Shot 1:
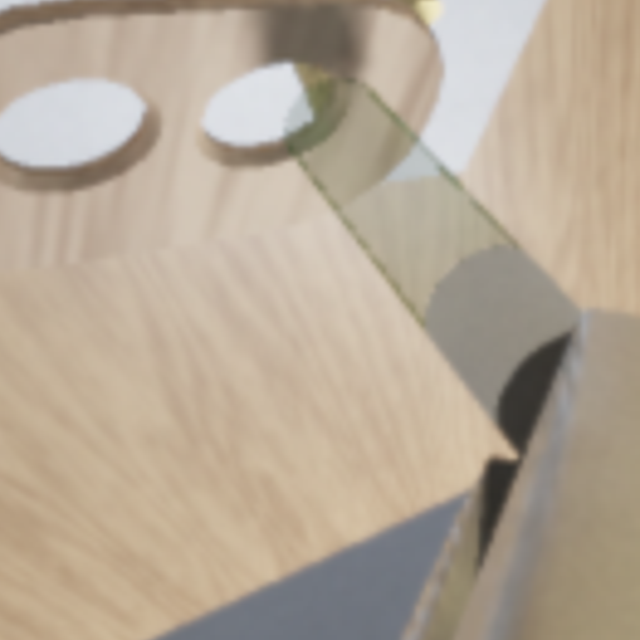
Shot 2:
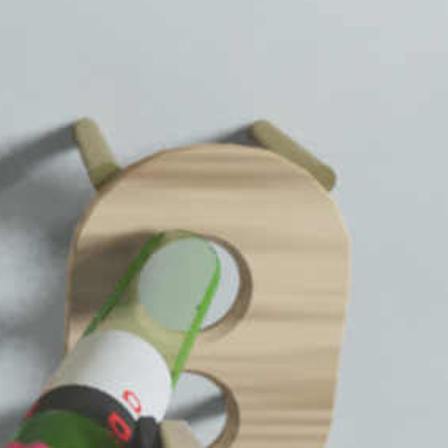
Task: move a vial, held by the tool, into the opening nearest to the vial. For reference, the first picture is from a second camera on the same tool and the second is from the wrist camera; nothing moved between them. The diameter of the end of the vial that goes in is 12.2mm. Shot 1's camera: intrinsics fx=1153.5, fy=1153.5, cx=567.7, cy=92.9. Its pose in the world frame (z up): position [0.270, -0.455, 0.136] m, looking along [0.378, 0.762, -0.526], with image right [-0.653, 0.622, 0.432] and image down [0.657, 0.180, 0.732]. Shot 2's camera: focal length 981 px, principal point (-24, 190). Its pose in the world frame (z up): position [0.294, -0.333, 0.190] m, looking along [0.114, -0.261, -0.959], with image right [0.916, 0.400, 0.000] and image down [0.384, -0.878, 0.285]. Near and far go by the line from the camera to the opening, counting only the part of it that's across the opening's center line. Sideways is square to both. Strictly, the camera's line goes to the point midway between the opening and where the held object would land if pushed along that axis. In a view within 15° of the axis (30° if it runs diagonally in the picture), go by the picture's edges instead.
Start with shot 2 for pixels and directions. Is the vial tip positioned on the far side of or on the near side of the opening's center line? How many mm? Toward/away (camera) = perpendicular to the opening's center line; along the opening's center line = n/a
6.0 mm to the near side
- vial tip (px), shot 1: (330, 120)
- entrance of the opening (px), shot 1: (274, 118)
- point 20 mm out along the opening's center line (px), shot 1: (328, 253)
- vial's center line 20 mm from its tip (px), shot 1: (402, 204)
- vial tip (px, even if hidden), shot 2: (180, 266)
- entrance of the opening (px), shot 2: (191, 291)
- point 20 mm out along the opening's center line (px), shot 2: (223, 348)
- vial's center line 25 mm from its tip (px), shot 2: (142, 334)
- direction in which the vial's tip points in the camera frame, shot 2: [0.37, -0.27, 0.89]
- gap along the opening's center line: 3.5 mm
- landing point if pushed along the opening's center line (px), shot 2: (175, 258)
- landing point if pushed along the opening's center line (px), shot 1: (321, 98)
